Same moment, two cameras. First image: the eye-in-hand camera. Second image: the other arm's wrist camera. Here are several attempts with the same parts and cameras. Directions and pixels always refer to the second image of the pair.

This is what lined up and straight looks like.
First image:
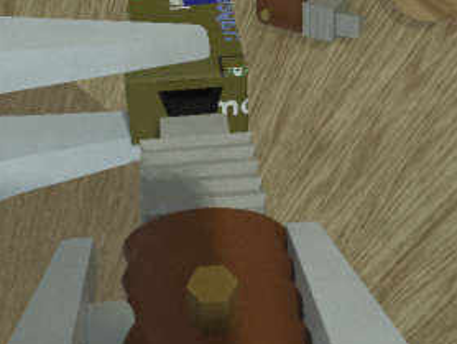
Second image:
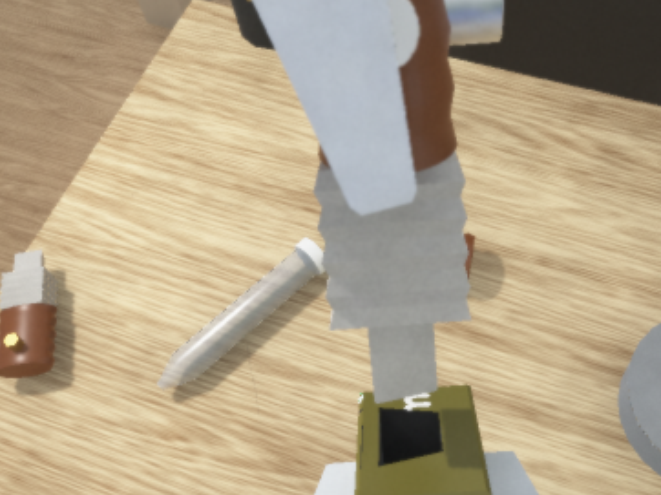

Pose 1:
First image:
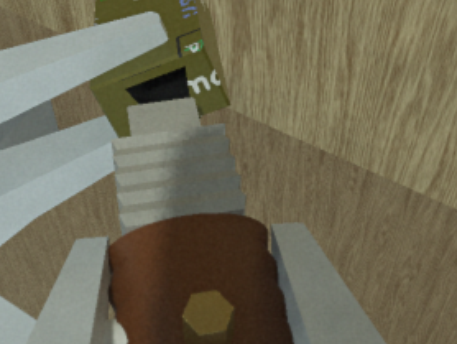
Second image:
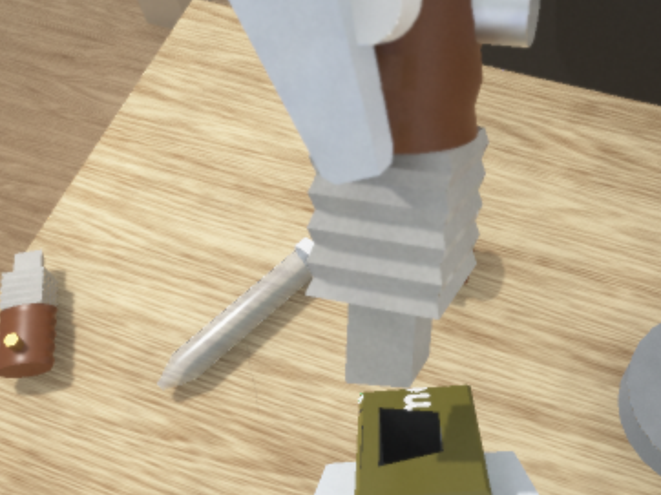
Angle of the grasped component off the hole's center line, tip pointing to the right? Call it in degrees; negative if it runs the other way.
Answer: -8
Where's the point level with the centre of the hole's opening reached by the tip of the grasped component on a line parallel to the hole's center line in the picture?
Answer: (396, 433)
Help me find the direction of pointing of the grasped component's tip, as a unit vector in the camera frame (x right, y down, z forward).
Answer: [-0.06, 0.94, 0.33]

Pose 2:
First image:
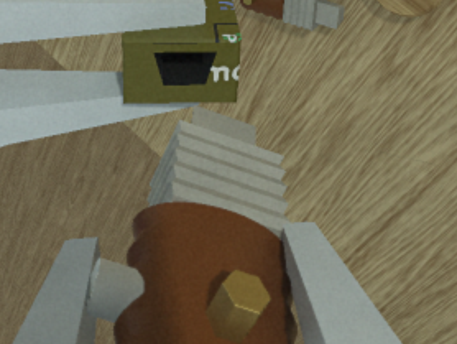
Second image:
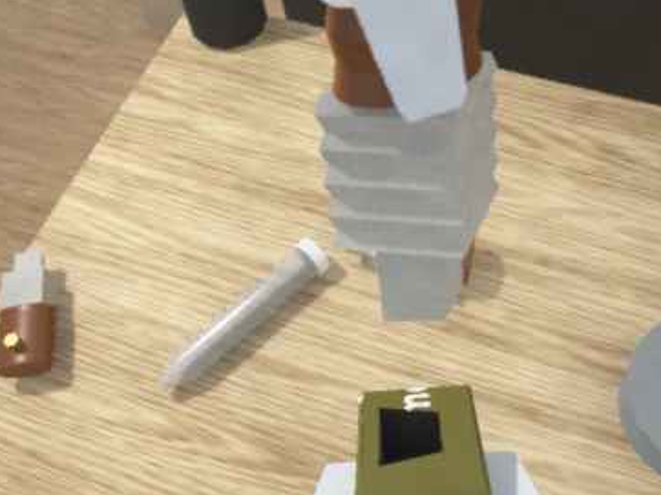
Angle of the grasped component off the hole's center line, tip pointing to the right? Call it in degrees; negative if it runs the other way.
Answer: 1
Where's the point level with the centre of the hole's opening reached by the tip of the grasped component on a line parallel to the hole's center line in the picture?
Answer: (433, 408)
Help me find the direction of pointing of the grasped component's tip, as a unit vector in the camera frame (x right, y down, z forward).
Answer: [0.08, 0.88, 0.47]

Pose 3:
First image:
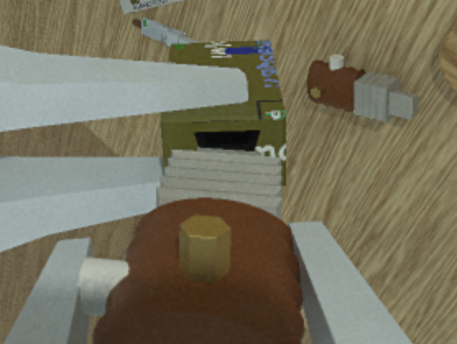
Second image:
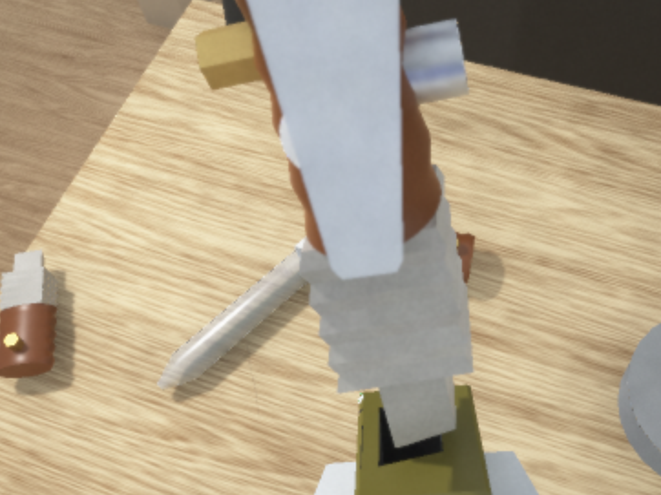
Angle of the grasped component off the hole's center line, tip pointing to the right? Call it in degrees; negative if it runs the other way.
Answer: 8
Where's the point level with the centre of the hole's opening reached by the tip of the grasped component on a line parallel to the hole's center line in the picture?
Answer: (427, 431)
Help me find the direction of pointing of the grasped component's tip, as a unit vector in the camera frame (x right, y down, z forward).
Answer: [0.21, 0.87, 0.44]

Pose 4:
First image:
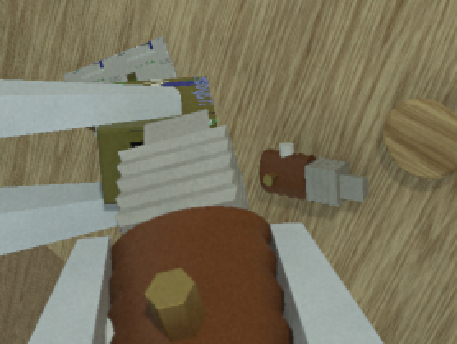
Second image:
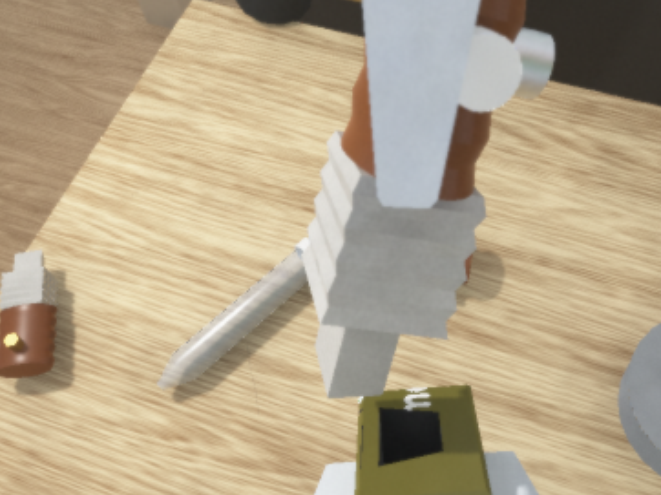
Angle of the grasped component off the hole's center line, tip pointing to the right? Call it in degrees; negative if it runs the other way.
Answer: -18
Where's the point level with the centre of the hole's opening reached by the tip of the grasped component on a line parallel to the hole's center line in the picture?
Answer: (352, 419)
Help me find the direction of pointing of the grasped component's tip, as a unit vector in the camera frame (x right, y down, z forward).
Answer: [-0.25, 0.91, 0.34]
